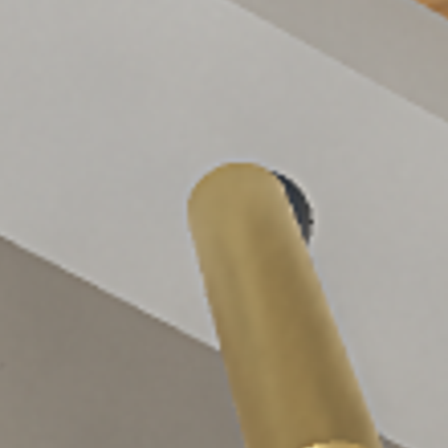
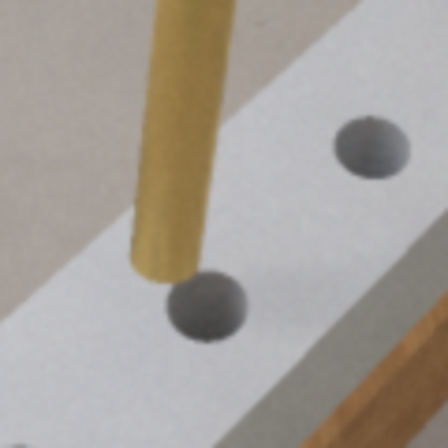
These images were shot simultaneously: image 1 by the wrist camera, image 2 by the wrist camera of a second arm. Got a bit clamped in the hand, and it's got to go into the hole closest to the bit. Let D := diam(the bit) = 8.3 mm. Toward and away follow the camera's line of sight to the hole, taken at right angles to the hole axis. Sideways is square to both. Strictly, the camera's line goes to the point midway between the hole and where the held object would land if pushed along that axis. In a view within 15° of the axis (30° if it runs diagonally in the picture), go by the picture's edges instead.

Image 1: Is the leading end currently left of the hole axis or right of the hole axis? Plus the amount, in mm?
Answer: 2.0 mm left
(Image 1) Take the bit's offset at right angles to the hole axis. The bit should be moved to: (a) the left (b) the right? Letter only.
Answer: b
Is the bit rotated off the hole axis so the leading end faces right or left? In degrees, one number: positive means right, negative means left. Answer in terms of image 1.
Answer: -16
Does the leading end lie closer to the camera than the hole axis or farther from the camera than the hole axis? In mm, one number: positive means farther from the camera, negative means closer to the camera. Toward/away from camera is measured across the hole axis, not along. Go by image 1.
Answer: -4.7
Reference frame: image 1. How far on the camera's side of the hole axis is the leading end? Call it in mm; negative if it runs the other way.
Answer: 4.7
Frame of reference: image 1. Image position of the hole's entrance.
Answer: (255, 220)
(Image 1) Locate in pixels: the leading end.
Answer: (236, 204)
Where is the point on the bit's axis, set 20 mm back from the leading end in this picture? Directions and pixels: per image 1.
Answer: (272, 318)
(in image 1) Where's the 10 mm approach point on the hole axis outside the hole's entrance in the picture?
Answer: (239, 268)
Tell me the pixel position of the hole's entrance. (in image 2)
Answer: (207, 305)
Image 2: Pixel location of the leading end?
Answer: (164, 263)
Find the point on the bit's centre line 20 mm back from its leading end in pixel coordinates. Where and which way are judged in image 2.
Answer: (180, 132)
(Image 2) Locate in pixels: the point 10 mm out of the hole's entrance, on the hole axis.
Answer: (208, 263)
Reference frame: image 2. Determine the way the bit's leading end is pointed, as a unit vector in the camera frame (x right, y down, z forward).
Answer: [-0.08, 0.78, 0.62]
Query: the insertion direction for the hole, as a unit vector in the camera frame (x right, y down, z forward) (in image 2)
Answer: [0.02, 0.60, 0.80]
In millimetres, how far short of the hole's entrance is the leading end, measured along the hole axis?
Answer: 8.5 mm
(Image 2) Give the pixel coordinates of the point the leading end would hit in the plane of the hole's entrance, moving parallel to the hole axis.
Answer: (165, 299)
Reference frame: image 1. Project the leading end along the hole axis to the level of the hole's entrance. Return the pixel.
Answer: (250, 166)
